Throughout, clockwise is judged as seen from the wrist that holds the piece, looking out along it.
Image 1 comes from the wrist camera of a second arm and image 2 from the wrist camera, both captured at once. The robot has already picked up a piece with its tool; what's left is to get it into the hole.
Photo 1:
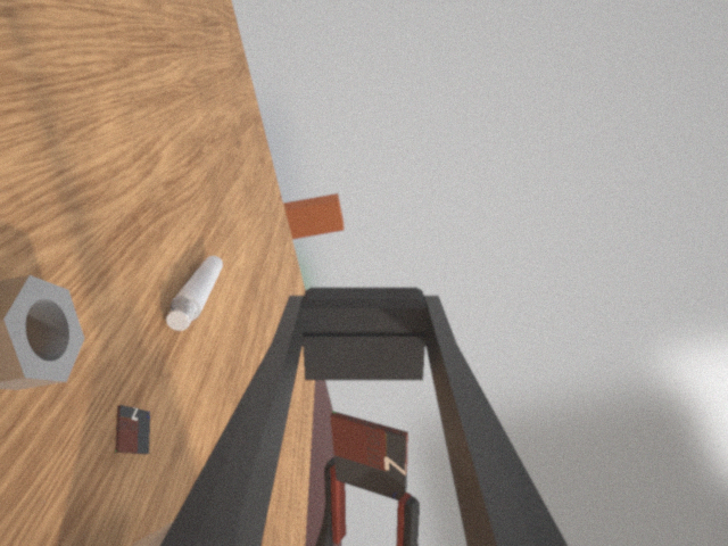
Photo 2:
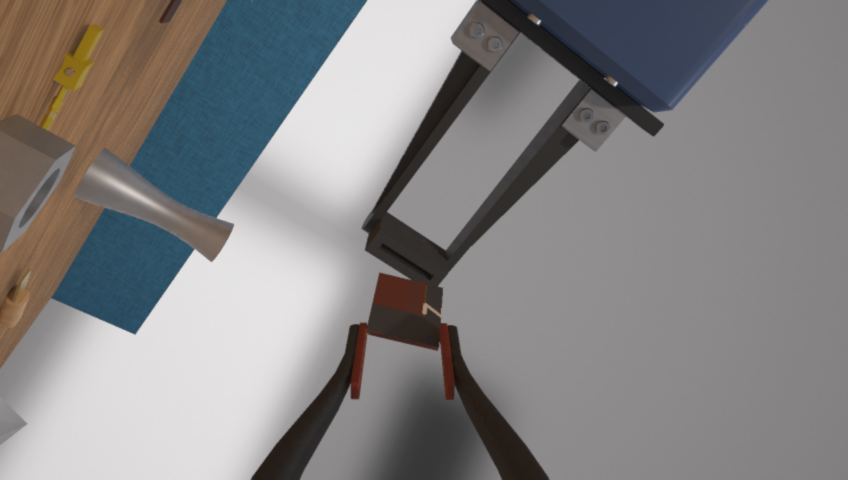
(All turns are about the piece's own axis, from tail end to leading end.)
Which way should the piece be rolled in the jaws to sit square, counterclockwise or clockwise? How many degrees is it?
12° counterclockwise
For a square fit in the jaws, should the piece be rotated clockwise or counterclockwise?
counterclockwise
